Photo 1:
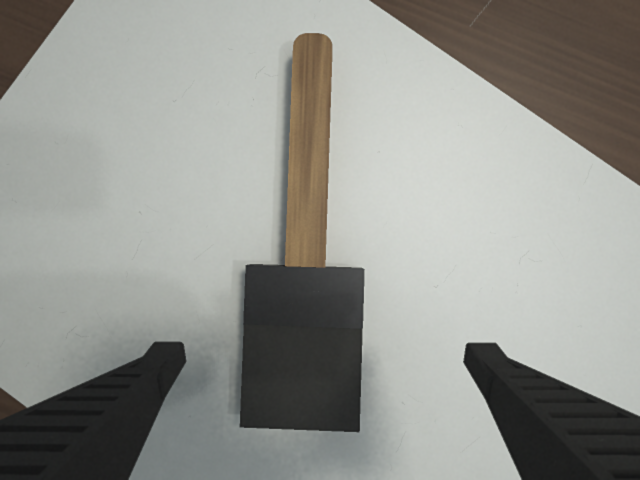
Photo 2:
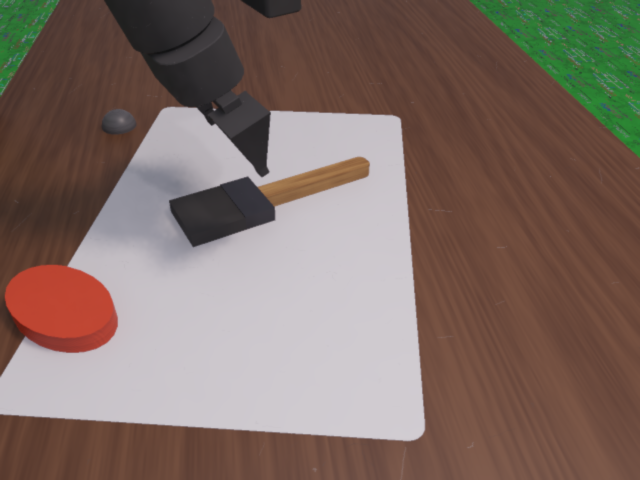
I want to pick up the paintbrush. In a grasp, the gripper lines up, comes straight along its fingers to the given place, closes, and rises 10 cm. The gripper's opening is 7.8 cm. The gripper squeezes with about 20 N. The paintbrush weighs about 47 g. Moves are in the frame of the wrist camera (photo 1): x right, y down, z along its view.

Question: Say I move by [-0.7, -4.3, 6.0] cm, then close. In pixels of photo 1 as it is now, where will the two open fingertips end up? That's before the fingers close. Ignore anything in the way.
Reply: [222, 214] and [393, 214]

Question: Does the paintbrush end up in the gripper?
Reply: Yes

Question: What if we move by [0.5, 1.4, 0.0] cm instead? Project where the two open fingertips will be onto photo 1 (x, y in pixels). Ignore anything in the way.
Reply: [204, 401] and [482, 403]
